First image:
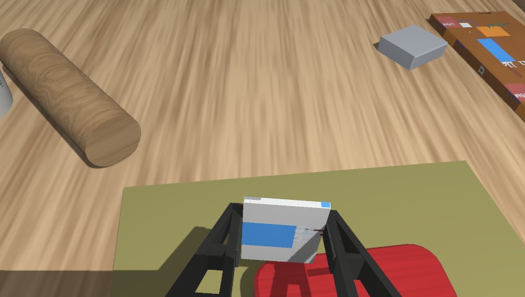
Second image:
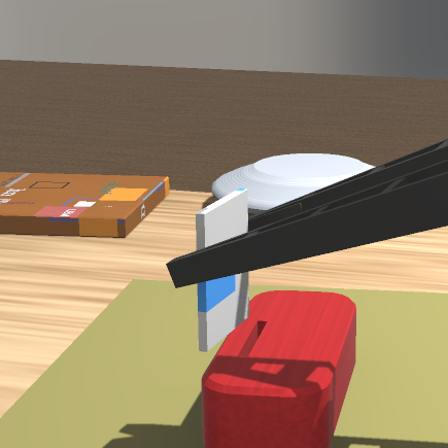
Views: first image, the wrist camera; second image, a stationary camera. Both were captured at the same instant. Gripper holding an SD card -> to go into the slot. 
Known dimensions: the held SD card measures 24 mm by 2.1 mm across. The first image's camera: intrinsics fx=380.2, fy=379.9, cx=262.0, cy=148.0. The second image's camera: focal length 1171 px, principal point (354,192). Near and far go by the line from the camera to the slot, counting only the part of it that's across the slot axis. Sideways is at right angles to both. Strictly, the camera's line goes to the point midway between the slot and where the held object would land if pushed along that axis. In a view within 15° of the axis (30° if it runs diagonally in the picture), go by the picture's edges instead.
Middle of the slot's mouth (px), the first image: (340,269)
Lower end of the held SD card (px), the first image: (276,258)
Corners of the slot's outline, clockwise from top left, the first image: (306,269), (371,262), (373,268), (308,276)
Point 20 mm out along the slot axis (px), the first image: (352,240)
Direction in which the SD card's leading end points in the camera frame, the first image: [-0.06, 0.69, 0.72]
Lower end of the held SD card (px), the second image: (225,333)
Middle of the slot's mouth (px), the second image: (253,337)
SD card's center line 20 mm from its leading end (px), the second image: (223,251)
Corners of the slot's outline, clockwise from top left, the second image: (257,320), (267,321), (248,356), (237,355)
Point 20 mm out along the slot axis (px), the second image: (251,262)
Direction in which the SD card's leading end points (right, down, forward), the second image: [-0.01, 0.97, 0.24]
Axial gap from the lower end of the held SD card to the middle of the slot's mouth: 10.2 mm
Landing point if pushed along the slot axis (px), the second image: (225,374)
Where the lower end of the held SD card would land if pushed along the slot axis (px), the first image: (274,272)

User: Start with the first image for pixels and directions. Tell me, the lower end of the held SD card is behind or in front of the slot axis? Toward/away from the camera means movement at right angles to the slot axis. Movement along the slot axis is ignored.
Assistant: In front

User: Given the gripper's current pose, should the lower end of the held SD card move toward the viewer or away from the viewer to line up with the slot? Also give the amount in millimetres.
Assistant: 10.1 mm away

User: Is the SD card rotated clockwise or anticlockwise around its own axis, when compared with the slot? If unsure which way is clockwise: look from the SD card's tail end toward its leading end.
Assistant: Clockwise

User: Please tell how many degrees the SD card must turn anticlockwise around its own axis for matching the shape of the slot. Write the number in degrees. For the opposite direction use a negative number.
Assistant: 11

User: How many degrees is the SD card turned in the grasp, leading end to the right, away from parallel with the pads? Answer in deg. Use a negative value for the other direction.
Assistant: 0

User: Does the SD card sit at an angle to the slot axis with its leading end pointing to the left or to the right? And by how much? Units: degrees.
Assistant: 0°

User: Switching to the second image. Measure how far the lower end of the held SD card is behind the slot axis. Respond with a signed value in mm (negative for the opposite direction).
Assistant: -23.0

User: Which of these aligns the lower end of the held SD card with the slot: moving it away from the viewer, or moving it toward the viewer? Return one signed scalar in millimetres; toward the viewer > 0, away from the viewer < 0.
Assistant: -23.0
